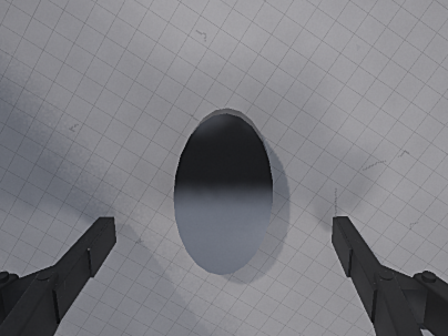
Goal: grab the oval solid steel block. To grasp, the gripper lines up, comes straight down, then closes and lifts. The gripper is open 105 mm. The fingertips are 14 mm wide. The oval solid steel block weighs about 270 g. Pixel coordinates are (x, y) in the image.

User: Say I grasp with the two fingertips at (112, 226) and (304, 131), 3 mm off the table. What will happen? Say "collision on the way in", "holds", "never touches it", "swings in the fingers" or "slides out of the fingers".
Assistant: holds
